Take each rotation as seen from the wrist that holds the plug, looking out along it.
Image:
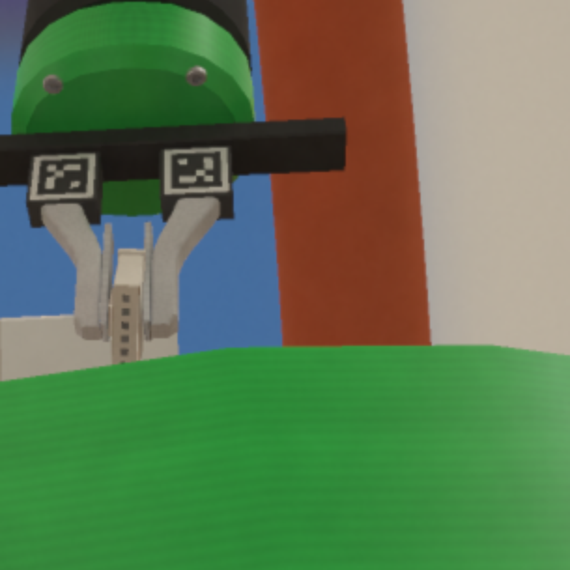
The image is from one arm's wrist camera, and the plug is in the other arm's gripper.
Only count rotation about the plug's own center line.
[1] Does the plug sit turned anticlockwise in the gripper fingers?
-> yes
